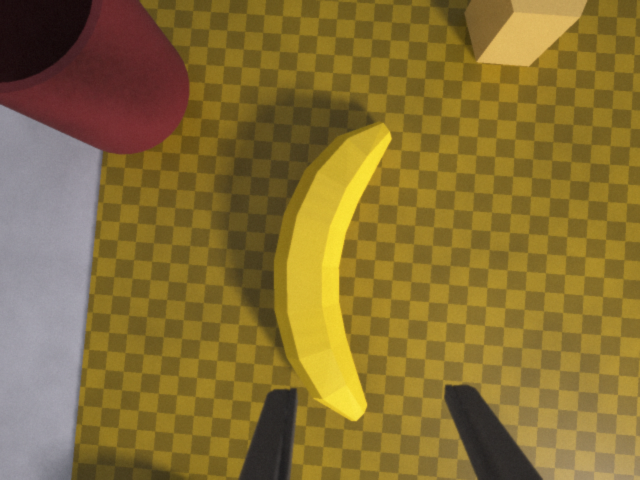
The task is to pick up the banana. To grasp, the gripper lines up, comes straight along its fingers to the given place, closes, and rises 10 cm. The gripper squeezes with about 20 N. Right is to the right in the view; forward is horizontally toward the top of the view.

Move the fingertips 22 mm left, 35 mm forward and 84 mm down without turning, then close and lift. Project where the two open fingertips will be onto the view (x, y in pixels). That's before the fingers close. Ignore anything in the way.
(268, 264) and (351, 261)

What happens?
It's held firmly, and lifts cleanly.

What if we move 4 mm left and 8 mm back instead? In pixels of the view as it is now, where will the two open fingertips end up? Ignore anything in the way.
(283, 421) and (430, 418)

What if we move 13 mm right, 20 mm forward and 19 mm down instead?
(342, 315) and (467, 311)

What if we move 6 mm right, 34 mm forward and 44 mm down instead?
(321, 270) and (426, 267)

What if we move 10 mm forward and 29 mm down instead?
(304, 339) and (420, 336)

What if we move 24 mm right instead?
(380, 394) and (528, 391)

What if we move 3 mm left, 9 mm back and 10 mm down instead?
(292, 412) and (426, 409)

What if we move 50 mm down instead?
(307, 351) and (409, 349)
